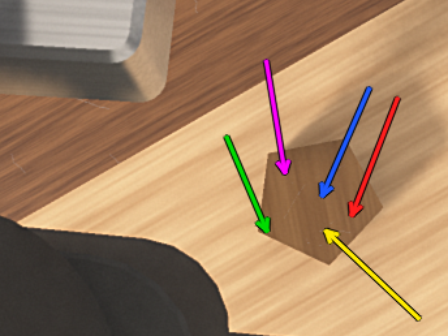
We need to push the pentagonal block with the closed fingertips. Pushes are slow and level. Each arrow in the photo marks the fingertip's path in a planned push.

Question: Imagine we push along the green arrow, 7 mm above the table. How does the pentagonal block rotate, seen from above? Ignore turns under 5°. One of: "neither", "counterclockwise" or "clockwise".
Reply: counterclockwise
